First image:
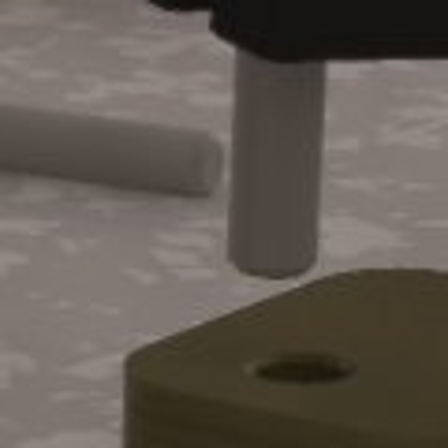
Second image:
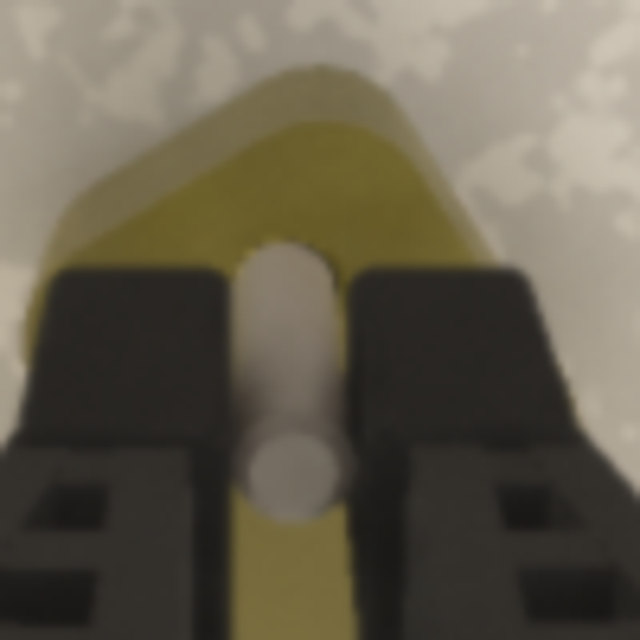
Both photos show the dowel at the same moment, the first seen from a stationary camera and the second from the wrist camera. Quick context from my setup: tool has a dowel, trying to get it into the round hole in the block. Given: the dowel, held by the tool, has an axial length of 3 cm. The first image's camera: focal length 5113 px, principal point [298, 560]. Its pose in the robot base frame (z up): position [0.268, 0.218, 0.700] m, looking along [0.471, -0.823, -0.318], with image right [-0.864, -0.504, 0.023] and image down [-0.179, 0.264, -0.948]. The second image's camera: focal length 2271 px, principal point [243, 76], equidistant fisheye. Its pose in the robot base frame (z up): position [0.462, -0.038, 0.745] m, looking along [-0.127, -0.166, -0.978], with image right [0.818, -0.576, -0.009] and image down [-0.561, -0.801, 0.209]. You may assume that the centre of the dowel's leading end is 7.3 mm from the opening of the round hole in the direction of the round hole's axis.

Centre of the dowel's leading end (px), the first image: [271, 271]
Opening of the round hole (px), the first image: [300, 367]
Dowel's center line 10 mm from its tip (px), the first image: [278, 128]
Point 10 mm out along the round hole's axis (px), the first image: [303, 227]
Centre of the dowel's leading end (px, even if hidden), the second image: [283, 286]
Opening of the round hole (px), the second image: [290, 290]
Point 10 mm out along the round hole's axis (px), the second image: [291, 338]
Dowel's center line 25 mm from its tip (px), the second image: [292, 439]
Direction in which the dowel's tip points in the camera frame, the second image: [0.00, -0.24, 0.97]
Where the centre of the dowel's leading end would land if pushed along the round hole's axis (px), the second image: [283, 253]
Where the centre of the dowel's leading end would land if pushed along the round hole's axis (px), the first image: [269, 373]
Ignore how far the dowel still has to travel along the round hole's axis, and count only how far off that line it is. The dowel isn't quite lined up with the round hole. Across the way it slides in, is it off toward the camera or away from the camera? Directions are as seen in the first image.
toward
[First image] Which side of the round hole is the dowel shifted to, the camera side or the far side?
The camera side, 1.5 mm.
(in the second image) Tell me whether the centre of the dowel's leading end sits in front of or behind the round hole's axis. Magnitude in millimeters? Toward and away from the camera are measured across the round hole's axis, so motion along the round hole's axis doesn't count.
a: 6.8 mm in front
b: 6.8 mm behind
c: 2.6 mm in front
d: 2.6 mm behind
c
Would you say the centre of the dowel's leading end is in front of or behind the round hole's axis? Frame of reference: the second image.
In front
